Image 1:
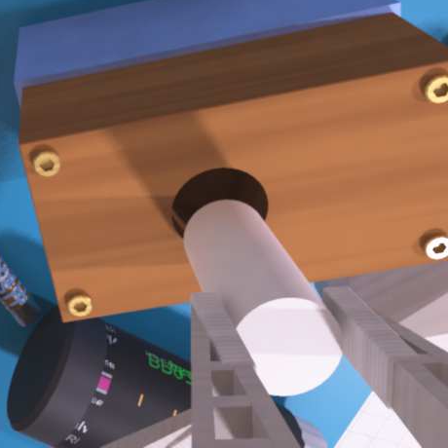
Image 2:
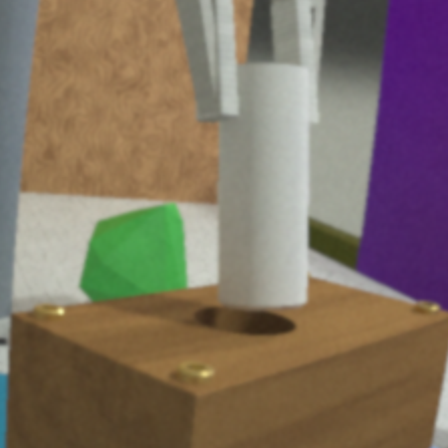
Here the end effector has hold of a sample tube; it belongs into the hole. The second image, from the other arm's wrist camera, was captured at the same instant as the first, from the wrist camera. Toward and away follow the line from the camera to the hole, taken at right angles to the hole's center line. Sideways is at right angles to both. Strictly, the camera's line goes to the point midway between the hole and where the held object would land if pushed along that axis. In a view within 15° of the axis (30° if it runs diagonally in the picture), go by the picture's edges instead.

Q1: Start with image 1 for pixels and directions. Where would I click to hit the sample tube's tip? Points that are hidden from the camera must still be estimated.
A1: [223, 236]
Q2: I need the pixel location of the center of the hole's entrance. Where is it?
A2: [219, 210]
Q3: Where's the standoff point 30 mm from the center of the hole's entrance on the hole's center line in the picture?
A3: [250, 285]
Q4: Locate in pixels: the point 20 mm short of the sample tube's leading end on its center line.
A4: [244, 273]
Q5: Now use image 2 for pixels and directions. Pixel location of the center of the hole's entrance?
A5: [245, 320]
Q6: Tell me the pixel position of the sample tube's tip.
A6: [262, 305]
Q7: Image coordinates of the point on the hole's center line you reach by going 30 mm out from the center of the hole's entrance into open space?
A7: [261, 181]
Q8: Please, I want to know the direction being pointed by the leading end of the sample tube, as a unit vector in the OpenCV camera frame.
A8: [-0.01, 1.00, 0.01]
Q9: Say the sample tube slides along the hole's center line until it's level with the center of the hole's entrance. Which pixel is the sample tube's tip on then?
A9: [259, 325]
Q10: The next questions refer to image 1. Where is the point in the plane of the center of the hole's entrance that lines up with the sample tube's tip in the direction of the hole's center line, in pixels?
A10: [219, 226]
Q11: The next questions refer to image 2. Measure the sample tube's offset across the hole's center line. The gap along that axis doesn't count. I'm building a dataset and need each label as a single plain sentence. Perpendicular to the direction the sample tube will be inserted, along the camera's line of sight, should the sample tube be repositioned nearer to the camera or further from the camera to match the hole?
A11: It should be repositioned further from the camera.
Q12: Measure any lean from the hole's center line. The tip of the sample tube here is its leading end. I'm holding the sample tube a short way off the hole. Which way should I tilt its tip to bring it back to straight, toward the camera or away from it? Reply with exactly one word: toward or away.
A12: away
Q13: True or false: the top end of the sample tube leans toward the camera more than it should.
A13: False
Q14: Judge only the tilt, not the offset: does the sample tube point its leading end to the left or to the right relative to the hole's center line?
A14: Right
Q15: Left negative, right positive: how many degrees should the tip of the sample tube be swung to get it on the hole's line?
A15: -6°
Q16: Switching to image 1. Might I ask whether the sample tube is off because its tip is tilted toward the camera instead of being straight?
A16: No
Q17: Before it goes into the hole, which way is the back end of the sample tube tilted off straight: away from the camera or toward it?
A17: The back end is tilted 8° toward the camera.
